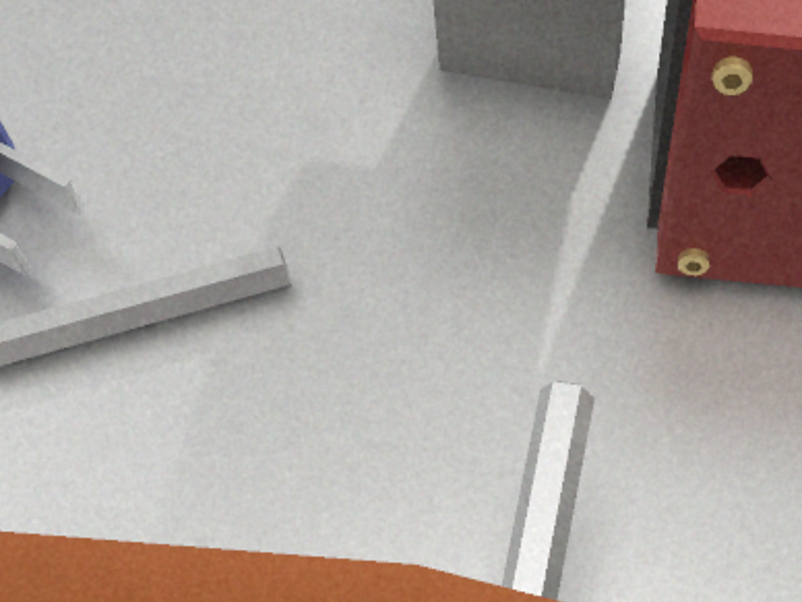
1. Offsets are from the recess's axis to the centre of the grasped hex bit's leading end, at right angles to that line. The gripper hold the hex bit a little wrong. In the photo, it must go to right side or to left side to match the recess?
Right side

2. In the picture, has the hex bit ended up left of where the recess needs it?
Yes

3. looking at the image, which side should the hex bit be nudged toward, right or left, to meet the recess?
right

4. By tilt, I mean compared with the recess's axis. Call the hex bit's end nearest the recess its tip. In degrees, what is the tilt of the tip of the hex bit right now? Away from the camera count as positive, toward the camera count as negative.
-8°

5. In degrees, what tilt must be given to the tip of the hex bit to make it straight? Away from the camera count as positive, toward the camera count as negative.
+8°

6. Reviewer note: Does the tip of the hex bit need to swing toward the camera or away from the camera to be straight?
The tip needs to swing 8° away from the camera.

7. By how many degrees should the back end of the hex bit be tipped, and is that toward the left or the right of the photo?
6°, toward the right.

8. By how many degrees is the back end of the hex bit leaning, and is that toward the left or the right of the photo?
6°, toward the left.

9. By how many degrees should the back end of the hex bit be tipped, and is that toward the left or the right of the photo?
6°, toward the right.

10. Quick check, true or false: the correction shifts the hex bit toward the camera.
False

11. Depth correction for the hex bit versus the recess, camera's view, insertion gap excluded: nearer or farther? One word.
farther

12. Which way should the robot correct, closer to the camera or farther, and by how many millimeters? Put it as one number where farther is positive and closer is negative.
+8 mm
